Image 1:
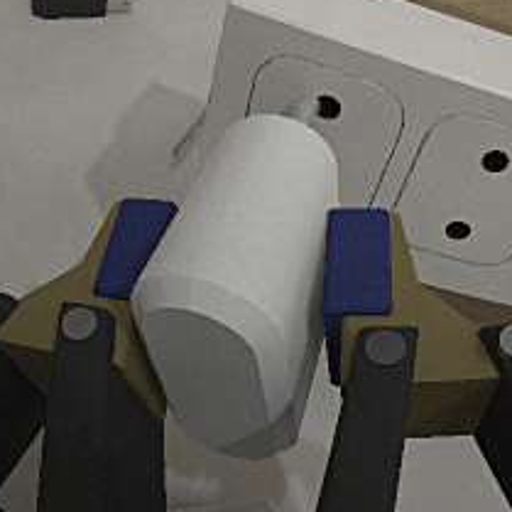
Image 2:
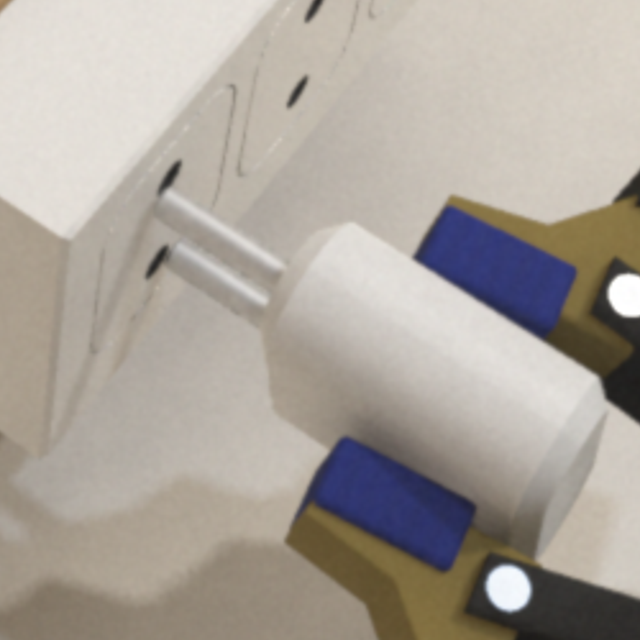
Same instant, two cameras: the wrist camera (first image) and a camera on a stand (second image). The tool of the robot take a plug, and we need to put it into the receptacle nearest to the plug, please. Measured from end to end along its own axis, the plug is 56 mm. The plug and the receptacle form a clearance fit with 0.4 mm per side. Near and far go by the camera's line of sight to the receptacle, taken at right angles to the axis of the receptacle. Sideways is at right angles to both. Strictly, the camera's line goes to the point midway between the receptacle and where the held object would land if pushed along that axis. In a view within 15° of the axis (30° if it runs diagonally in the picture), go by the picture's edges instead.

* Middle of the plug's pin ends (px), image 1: (310, 145)
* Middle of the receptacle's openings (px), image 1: (314, 146)
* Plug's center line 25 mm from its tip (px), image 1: (275, 236)
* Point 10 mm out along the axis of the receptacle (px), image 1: (302, 178)
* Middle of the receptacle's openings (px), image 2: (163, 221)
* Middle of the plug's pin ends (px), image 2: (167, 226)
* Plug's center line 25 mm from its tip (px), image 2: (341, 339)
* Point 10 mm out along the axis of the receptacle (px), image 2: (231, 265)
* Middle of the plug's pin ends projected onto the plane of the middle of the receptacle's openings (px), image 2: (160, 221)
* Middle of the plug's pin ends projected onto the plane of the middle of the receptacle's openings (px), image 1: (311, 142)
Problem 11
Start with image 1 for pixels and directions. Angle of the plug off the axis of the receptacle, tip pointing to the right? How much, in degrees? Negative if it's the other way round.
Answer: 0
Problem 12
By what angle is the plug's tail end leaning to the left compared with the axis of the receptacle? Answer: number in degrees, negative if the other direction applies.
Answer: 0
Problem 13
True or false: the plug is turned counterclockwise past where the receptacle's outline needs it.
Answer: True
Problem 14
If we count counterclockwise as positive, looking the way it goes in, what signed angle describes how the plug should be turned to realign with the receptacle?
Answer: -16°
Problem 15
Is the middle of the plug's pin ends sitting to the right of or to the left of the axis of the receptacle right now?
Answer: Left
